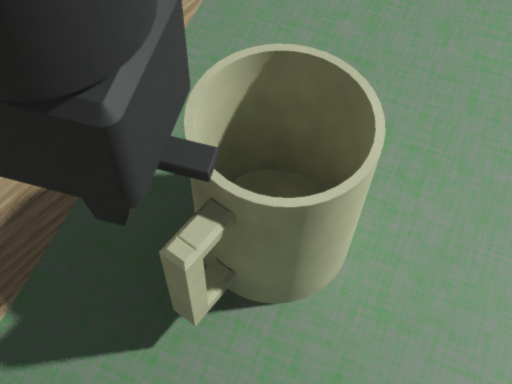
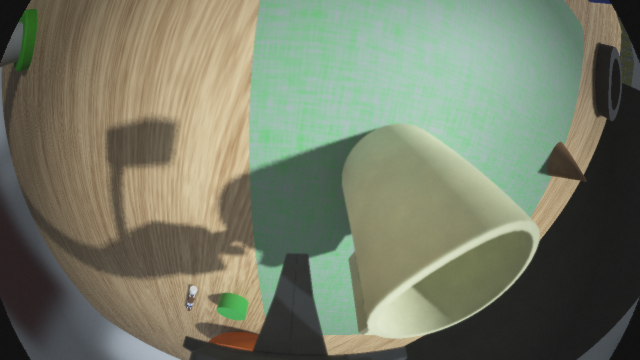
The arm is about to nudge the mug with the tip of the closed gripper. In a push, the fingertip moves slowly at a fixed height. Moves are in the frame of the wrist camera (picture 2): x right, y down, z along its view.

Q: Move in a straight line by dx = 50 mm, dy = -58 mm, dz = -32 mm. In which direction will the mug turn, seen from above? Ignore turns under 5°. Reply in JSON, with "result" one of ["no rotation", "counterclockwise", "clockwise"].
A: {"result": "clockwise"}

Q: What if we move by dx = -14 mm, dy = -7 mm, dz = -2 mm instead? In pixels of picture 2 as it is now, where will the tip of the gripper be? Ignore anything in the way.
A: [272, 245]

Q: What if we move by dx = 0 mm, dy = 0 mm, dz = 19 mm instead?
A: [300, 245]

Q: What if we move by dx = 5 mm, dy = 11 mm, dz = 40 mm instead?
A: [310, 250]
